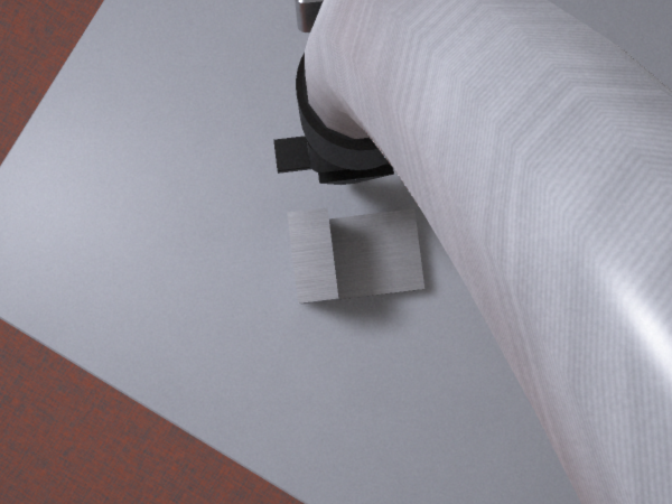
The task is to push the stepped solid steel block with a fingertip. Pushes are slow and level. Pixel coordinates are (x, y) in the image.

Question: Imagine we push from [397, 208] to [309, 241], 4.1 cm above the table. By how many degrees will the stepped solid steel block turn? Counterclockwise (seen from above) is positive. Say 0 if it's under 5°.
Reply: 22
